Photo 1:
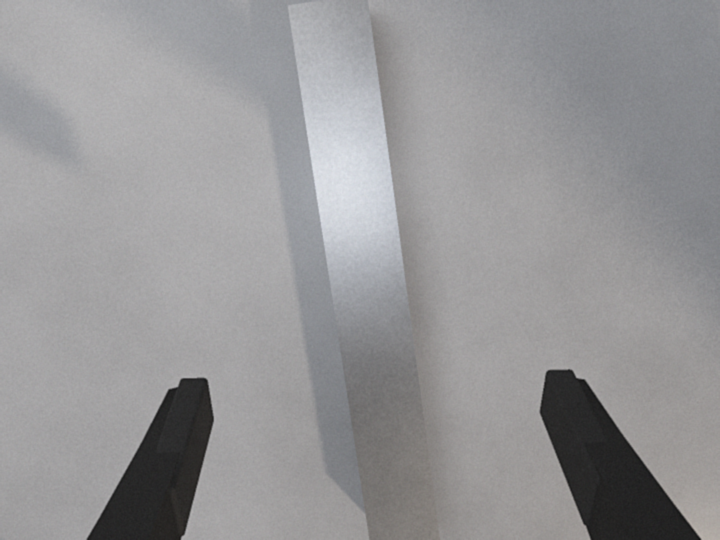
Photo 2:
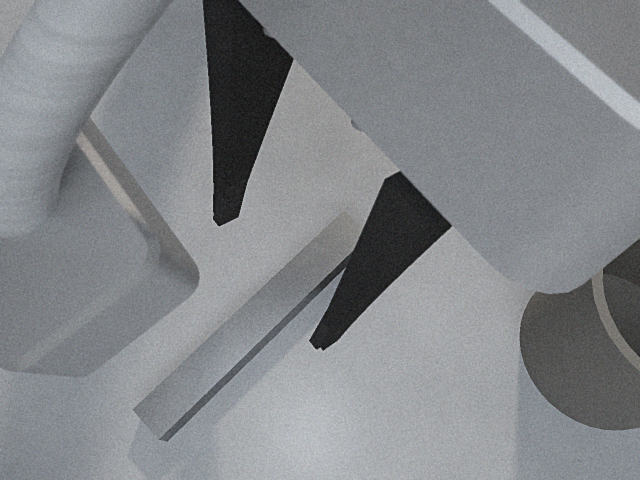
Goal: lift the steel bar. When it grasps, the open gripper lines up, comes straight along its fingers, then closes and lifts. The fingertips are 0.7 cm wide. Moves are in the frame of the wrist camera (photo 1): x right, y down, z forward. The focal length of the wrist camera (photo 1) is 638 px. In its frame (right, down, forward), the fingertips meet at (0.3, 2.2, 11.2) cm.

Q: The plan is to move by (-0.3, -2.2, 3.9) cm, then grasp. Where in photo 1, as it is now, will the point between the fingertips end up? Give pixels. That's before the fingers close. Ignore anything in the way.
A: (360, 269)

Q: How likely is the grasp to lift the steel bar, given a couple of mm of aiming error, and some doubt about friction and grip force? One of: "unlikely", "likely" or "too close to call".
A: likely
